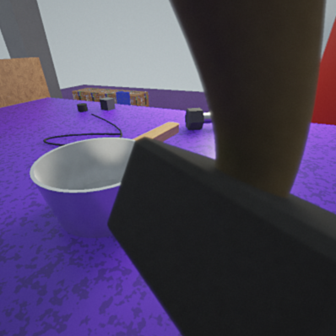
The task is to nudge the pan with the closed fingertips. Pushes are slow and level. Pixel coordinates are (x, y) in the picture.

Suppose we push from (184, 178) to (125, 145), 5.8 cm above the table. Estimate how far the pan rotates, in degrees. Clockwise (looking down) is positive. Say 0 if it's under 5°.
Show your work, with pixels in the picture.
In the picture, it goes mostly left.
The center of mass is at (106, 185). Projected to the push's height, it's at (101, 160).
The push's line passes above the center of mass.
Pushing left, above the center of mass, turns it counterclockwise.
Answer: -39
